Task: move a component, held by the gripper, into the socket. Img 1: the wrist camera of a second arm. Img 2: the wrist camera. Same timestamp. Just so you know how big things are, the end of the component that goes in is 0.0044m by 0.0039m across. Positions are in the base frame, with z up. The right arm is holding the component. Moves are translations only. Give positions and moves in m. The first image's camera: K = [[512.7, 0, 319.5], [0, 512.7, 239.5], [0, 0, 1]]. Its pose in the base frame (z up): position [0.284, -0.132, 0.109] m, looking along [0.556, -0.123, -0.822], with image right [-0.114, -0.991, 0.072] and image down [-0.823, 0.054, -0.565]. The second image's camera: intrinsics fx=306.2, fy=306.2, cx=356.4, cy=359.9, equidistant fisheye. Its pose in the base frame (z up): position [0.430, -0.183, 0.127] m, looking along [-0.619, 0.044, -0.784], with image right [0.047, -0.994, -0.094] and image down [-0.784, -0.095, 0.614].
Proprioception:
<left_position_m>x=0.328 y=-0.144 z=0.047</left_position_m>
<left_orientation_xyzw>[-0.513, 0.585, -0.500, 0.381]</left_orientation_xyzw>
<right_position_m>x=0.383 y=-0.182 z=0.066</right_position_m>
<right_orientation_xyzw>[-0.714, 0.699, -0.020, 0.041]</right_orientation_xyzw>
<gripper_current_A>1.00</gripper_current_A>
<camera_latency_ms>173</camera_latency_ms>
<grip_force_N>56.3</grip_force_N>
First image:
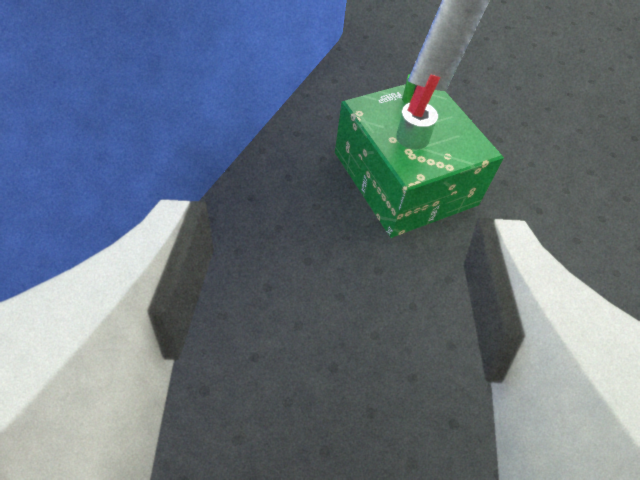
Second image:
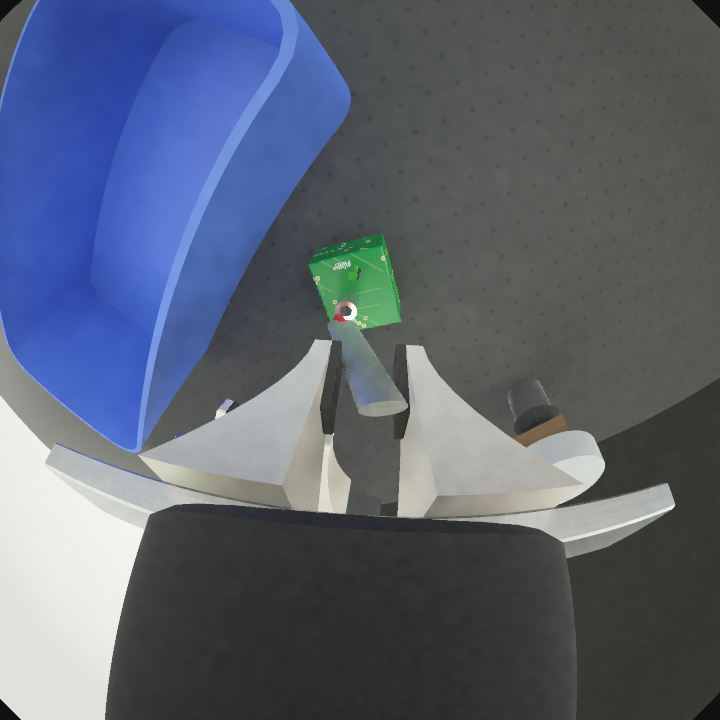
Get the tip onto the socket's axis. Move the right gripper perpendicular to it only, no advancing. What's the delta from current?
x=0.002 y=-0.002 z=0.000
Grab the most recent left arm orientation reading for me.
[-0.513, 0.585, -0.500, 0.381]
